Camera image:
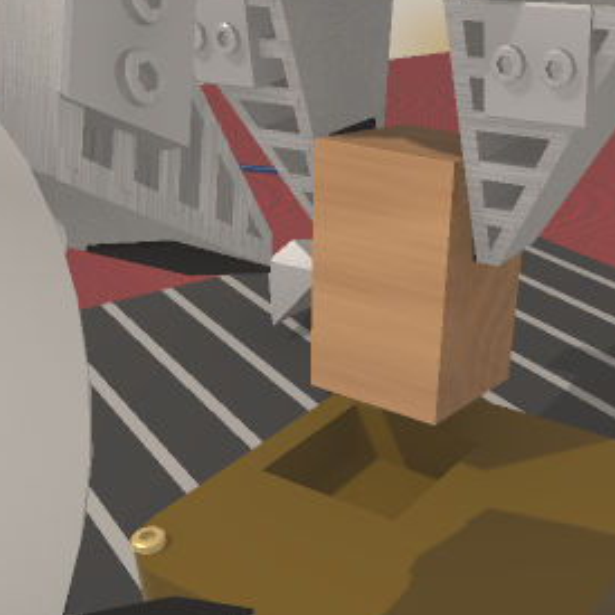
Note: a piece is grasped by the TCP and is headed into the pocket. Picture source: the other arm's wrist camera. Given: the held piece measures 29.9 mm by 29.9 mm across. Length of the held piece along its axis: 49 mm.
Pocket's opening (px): (373, 456)
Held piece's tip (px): (411, 383)
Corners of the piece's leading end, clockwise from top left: (310, 386), (392, 346), (507, 380), (434, 427)
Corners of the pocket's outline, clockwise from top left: (261, 470), (355, 403), (479, 442), (394, 520)
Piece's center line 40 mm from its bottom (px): (423, 191)
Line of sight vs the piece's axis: 66.9°
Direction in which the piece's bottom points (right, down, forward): [-0.06, 0.90, 0.42]
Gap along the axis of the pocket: 10.8 mm
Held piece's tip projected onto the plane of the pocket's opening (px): (412, 427)
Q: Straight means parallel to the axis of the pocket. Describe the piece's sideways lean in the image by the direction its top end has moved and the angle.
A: Right, 4.2°
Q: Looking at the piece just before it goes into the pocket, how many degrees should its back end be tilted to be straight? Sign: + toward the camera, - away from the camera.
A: +4.9°
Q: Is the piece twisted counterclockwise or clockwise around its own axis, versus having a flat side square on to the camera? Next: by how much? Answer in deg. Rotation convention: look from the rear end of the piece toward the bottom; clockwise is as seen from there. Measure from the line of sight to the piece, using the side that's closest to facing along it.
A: Clockwise, 31.6°
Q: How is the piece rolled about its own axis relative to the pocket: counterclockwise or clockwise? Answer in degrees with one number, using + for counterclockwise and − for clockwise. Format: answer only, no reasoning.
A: 0.0
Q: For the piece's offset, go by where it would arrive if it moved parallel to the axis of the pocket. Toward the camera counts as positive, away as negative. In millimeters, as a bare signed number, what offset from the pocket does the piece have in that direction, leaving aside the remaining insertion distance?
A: -11.2
